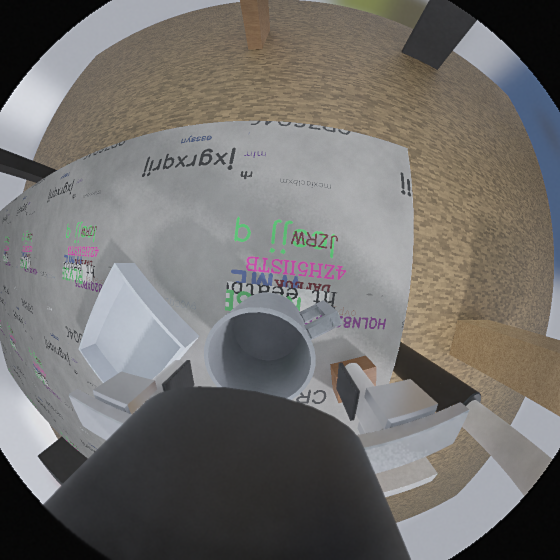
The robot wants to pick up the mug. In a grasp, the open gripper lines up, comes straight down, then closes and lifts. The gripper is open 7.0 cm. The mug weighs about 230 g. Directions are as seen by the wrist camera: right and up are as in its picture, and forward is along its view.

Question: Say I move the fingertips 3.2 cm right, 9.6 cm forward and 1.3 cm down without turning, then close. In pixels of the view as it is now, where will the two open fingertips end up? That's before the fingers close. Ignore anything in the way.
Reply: [268, 343] and [342, 341]

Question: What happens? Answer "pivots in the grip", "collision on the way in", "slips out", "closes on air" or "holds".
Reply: holds
